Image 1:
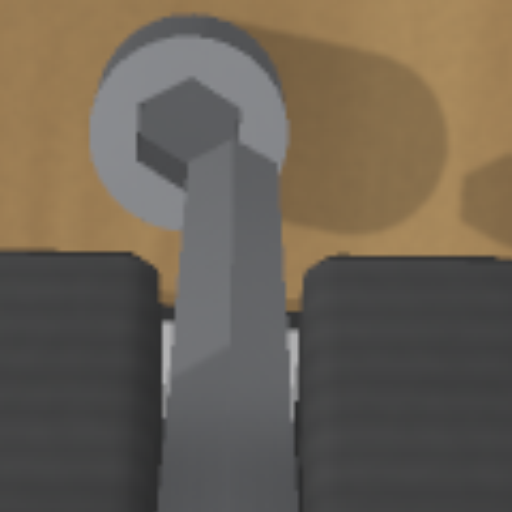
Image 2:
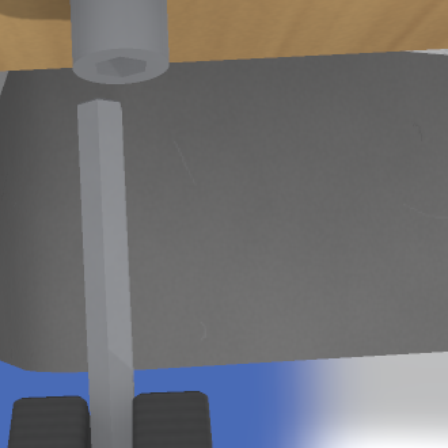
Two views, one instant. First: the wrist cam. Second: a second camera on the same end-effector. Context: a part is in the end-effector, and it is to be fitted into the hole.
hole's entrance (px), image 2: (120, 67)
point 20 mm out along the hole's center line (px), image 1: (180, 246)
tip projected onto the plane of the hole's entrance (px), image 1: (232, 165)

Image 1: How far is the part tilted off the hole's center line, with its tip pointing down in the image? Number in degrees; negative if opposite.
-2.4

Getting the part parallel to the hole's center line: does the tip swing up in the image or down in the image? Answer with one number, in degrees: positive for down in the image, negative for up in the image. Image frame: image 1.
2.4
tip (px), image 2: (99, 105)
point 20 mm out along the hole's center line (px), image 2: (128, 271)

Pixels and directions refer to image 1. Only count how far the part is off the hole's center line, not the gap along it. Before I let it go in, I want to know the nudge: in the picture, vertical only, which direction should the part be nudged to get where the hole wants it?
Up

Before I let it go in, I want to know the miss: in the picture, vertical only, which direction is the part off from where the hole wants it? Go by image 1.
Down
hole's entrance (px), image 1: (188, 134)

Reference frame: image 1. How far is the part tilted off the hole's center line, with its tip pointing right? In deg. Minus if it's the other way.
0.5

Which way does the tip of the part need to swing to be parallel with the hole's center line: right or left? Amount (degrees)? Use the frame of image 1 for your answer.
0.5 degrees left
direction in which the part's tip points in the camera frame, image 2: [-0.04, -1.00, 0.05]
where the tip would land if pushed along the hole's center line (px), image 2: (98, 63)
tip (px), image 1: (232, 186)
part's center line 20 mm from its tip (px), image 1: (230, 338)
